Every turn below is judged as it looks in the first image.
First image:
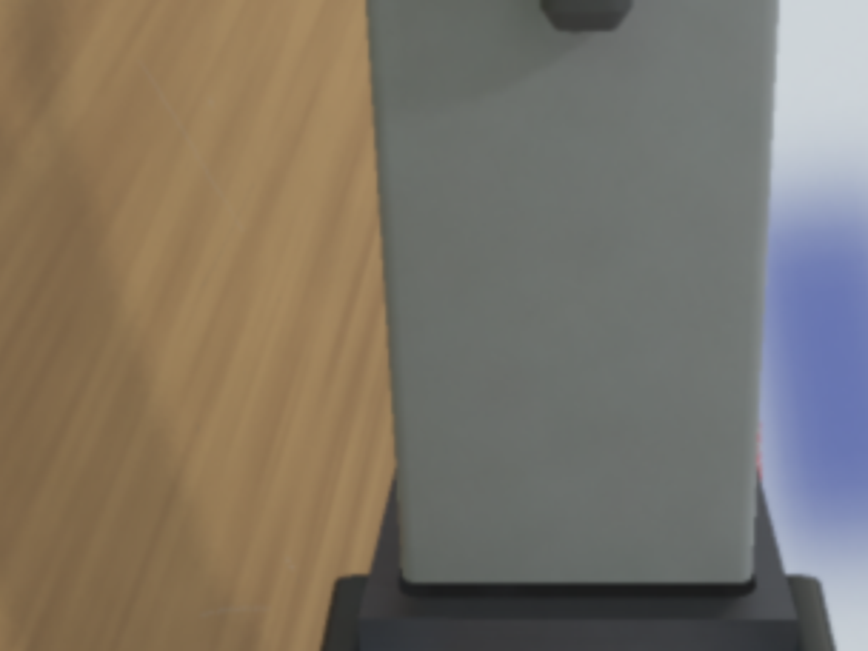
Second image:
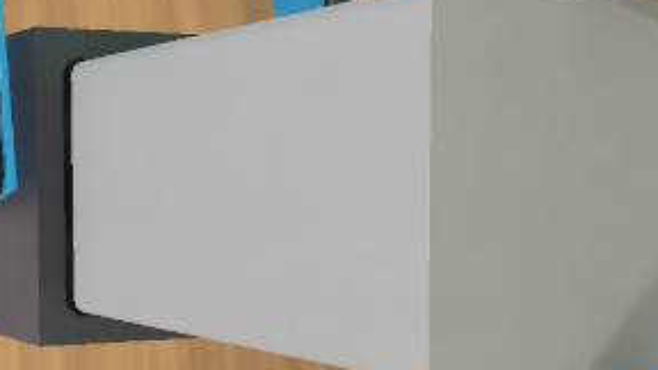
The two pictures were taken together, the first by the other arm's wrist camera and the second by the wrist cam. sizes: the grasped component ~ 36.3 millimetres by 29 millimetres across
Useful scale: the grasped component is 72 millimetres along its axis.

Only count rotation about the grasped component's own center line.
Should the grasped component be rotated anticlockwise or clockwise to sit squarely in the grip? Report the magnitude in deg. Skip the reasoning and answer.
0°

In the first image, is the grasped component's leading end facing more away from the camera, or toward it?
Away
